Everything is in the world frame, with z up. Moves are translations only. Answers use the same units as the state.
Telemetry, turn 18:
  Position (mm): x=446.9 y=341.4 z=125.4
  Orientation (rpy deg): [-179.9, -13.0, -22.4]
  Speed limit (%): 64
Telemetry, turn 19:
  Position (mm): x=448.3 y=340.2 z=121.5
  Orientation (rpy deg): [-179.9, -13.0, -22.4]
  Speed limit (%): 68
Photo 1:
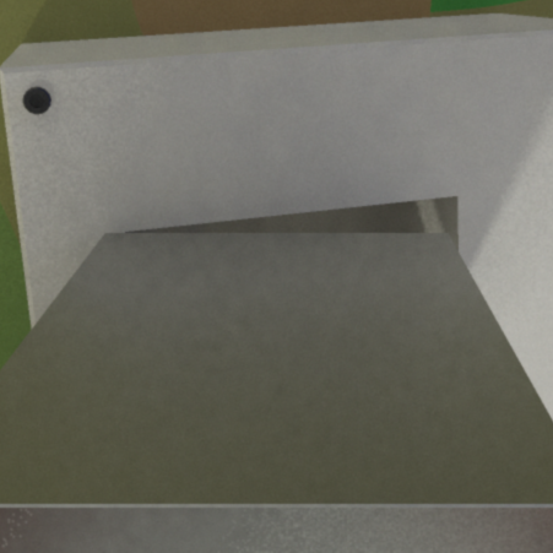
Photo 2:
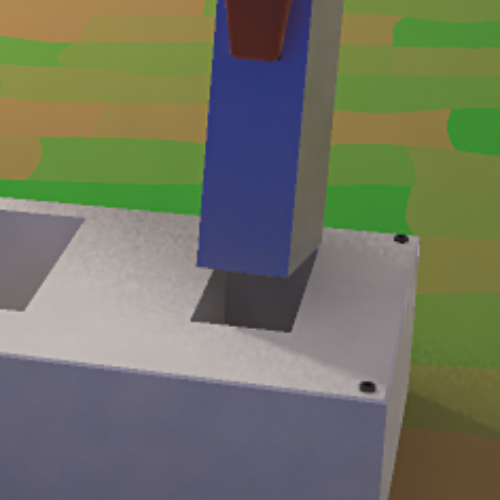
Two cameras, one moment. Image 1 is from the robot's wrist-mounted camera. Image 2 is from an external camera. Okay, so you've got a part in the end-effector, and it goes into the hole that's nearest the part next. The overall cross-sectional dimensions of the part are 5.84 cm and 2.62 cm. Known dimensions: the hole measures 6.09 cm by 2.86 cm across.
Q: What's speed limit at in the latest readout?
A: 68%
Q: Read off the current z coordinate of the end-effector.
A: 121.5 mm
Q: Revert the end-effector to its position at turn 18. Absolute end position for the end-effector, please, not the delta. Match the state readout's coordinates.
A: x=446.9 y=341.4 z=125.4
